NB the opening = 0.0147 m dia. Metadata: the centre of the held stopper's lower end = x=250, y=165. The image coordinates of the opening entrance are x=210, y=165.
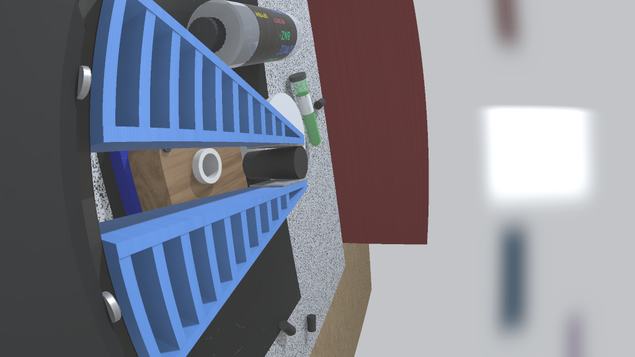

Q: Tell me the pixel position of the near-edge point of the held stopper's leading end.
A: x=242, y=165
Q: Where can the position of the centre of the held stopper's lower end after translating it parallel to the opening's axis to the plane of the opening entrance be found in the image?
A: x=199, y=168
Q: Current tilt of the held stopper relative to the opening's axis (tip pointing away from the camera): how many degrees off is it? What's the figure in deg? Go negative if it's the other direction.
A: +1
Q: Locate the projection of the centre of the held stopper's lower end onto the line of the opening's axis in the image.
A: x=260, y=162
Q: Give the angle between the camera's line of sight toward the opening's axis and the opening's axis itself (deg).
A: 48
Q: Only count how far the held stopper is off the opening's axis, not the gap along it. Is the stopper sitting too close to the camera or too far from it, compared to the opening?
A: Too close
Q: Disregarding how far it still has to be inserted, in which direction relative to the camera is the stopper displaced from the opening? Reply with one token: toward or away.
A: toward
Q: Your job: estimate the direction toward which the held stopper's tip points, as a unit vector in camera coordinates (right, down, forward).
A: [-0.93, 0.02, 0.36]
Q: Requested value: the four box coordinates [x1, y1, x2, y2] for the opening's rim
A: [202, 153, 218, 178]
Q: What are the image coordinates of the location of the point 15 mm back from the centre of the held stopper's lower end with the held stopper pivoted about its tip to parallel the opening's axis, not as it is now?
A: x=277, y=163
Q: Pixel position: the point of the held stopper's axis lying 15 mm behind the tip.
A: x=276, y=163
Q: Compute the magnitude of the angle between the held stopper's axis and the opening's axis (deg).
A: 1
